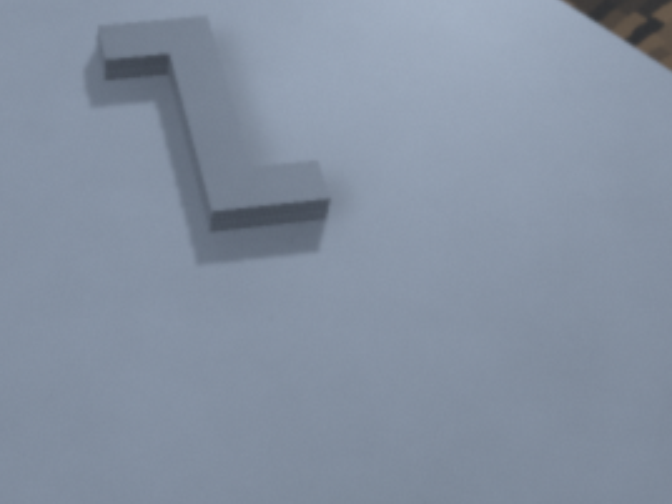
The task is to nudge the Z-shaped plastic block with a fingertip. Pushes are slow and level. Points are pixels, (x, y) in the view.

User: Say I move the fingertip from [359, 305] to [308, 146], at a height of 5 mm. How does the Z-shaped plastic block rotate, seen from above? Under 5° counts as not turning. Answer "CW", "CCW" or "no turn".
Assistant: CCW
